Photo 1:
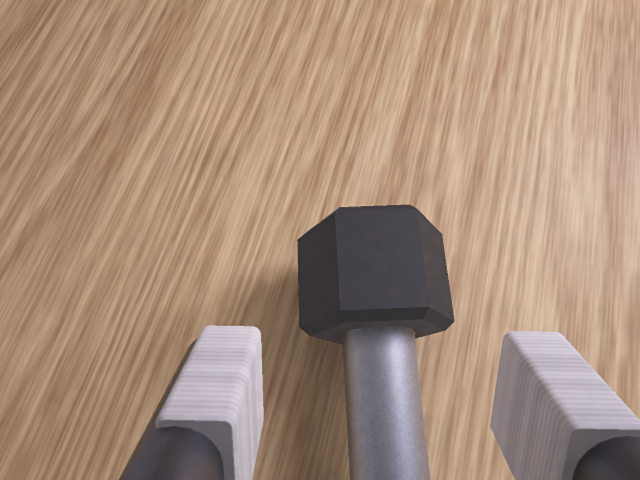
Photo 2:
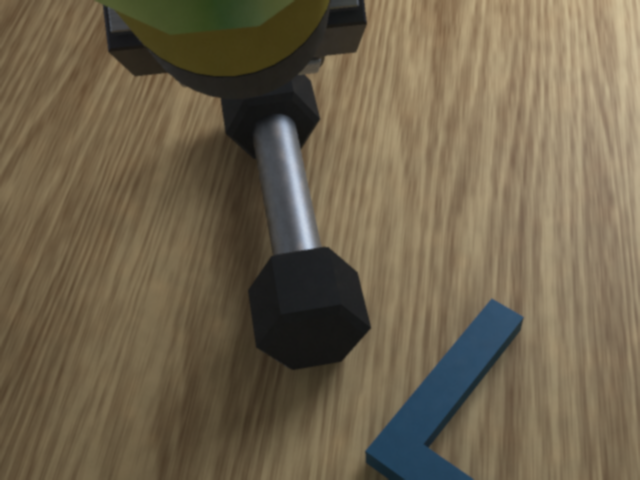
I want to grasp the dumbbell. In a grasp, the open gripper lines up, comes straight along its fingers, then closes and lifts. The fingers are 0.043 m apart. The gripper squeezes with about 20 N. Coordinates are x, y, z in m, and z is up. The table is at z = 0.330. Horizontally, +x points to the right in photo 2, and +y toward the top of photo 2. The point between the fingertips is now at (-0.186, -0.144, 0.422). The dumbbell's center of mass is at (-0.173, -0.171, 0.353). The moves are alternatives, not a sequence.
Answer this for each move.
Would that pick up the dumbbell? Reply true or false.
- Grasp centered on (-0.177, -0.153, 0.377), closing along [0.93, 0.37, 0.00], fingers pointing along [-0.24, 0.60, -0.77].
false
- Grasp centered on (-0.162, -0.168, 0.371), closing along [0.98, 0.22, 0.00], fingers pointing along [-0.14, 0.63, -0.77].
false
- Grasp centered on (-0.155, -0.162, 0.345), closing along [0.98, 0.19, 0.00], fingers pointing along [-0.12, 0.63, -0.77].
false
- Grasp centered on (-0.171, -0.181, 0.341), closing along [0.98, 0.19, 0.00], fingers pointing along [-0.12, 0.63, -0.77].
true
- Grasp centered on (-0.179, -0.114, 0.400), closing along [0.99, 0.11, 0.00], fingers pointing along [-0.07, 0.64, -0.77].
false
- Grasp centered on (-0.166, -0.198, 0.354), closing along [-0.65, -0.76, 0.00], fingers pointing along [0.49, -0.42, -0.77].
false
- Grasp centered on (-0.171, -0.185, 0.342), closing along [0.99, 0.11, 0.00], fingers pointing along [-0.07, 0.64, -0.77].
true
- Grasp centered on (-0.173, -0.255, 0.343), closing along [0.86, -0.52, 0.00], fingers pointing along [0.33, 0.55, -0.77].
false
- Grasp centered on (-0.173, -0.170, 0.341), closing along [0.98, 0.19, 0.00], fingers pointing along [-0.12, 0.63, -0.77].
true
